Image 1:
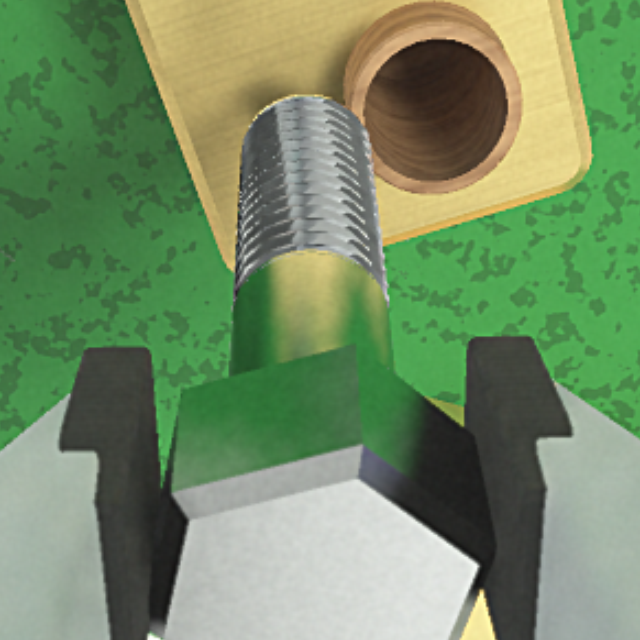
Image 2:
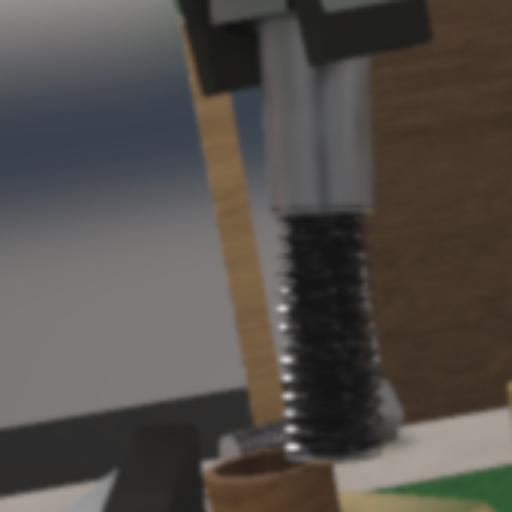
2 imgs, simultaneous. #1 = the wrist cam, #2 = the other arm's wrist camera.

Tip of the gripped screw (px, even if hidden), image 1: (306, 153)
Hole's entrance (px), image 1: (435, 112)
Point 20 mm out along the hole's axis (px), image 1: (454, 170)
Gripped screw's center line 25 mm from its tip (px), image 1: (309, 261)
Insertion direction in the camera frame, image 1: [-0.03, -0.54, 0.84]
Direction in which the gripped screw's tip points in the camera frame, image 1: [-0.02, -0.64, 0.77]
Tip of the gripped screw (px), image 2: (335, 455)
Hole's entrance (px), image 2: (267, 462)
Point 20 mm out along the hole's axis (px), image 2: (244, 339)
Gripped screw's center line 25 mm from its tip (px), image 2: (326, 288)
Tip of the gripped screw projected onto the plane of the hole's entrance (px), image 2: (337, 467)
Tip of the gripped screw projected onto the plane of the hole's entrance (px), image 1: (305, 148)
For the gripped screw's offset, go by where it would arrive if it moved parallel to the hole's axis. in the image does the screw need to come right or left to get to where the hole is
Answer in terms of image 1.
right
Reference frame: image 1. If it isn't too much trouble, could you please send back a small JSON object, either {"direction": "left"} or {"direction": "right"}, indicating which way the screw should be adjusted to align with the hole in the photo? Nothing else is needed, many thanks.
{"direction": "right"}
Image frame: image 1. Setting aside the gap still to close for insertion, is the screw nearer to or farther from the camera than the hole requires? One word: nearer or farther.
farther
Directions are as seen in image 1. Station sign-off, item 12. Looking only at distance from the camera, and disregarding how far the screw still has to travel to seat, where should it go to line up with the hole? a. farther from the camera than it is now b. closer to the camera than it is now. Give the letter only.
b
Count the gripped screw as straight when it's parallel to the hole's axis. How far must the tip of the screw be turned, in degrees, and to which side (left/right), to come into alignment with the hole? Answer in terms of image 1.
2 degrees, left
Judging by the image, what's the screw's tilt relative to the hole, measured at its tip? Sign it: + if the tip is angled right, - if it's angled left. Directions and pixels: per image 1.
2°
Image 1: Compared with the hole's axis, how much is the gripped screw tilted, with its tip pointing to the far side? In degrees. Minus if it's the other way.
-7
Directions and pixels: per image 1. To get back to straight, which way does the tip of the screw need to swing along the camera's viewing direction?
Away from the camera
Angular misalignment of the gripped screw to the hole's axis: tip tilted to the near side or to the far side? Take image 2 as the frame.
Near side
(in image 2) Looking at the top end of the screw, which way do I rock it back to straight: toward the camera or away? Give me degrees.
Toward the camera, 3°
